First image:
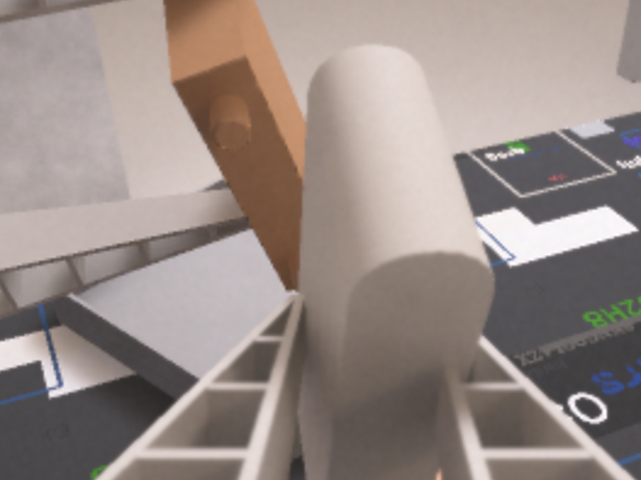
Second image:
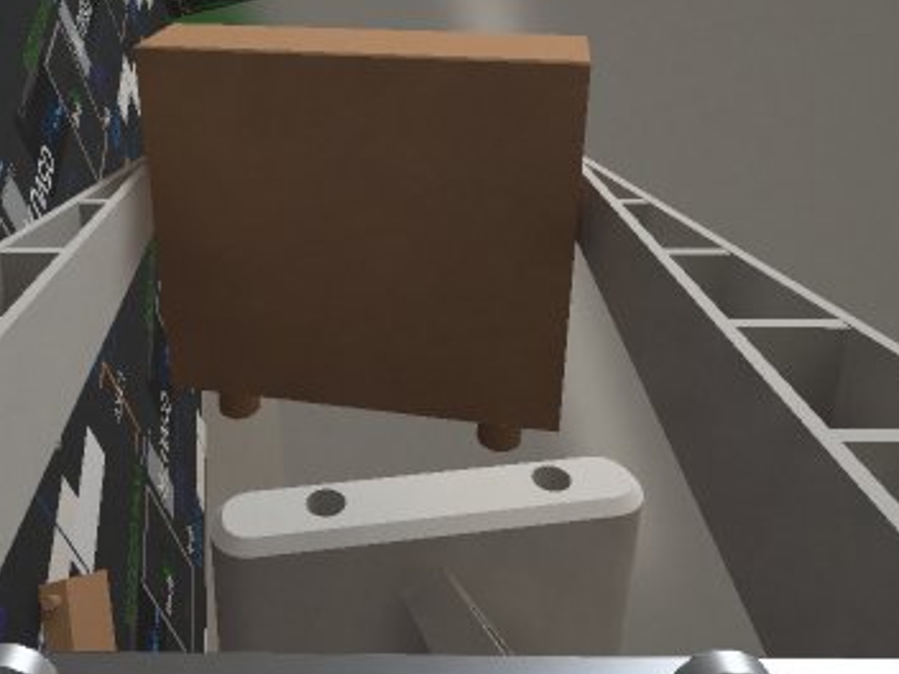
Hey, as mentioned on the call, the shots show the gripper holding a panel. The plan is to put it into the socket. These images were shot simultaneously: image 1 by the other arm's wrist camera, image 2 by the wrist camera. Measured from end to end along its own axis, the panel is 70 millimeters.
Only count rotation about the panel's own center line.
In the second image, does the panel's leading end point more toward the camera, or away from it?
Away

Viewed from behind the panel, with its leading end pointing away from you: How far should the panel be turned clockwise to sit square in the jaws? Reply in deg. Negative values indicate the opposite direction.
-11

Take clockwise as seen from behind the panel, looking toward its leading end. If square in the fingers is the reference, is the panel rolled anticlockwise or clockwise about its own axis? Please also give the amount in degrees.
11° clockwise

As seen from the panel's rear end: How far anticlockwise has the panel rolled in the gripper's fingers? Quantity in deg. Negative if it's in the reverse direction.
-11

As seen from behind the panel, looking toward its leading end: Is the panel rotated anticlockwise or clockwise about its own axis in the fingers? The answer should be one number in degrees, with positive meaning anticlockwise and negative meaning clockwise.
-11

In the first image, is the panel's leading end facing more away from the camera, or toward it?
Toward
